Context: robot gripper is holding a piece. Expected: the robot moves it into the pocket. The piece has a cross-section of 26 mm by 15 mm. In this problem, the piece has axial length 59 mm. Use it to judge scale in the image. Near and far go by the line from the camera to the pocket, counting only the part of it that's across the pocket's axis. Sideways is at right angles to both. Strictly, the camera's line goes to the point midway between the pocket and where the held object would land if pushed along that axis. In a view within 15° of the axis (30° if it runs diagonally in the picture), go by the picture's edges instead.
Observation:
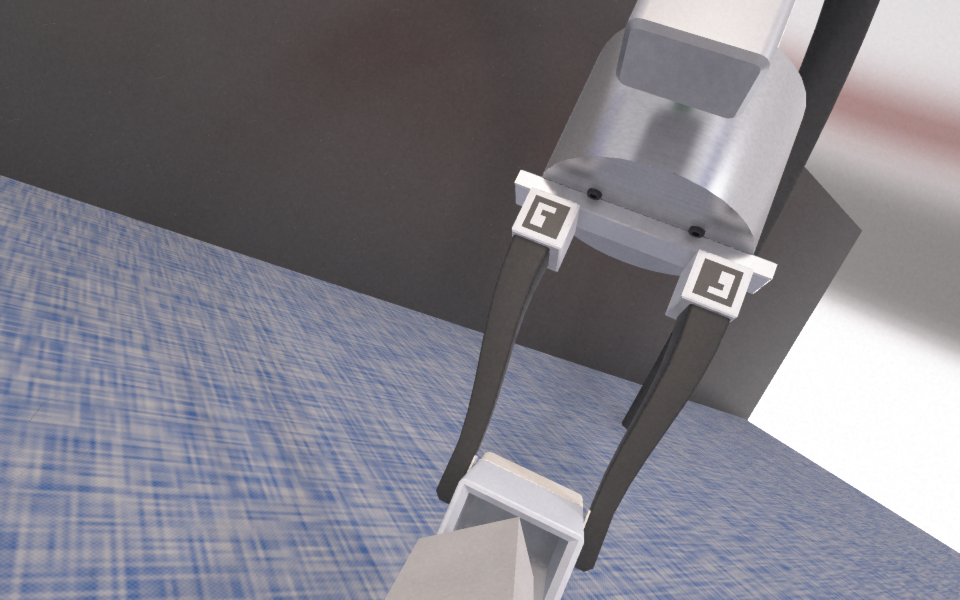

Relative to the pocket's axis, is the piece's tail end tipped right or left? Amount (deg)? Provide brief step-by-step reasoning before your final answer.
Leading end at (475, 557)
20 mm back along its center line: (466, 592)
If it were straight, that would be at (459, 589)
The difference has a component of 7.7 px right
At about 4.71 px/mm, that's 7.7 / 4.71 = 1.6 mm
Its tail end leans asin(1.6 / 20) = 5° that way, so its leading end points left
Answer: 5° right

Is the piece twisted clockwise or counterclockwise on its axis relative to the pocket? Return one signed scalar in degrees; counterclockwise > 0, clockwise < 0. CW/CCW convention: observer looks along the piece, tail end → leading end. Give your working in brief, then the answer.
Across its leading end, its midline runs from (425, 568) to (526, 546)
Matched to the pocket, that would run from (428, 535) to (523, 580)
So it's rolled about 37° counterclockwise
Answer: 37

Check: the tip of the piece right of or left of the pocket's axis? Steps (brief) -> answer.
Leading end at (475, 557), pocket at (503, 550)
Gap along the axis ≈ 8.4 mm
Pushed straight in, it lands at (481, 546)
Its miss has a component of 22.3 px left
Scale that way ≈ 3.87 px/mm
Offset = 22.3 / 3.87 = 5.8 mm
Answer: Left
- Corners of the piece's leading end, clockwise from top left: (419, 538), (519, 516), (533, 577), (432, 598)
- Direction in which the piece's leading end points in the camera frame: [0.09, 0.06, 0.99]
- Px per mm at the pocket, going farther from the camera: 3.8
